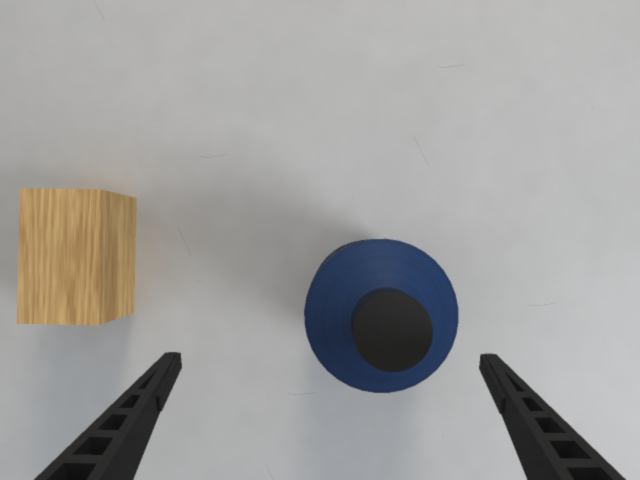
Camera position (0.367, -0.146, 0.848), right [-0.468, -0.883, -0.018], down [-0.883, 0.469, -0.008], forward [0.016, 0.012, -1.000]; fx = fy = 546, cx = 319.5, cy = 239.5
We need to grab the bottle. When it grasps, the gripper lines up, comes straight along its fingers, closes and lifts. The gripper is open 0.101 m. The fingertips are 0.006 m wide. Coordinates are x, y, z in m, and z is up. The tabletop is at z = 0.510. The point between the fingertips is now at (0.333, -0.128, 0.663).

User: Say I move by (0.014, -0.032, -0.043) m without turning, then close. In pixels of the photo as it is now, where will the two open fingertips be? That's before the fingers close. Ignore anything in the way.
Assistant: (260, 272) and (502, 273)

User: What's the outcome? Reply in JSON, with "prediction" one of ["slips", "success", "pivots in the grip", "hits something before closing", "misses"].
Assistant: {"prediction": "success"}

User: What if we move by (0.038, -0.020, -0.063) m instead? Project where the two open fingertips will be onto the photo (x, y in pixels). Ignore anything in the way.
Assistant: (217, 236) and (439, 236)

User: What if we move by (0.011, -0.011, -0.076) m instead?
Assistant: (233, 296) and (444, 296)

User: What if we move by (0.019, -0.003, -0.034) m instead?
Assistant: (188, 296) and (439, 297)

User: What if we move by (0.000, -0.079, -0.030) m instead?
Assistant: (379, 249) and (638, 250)
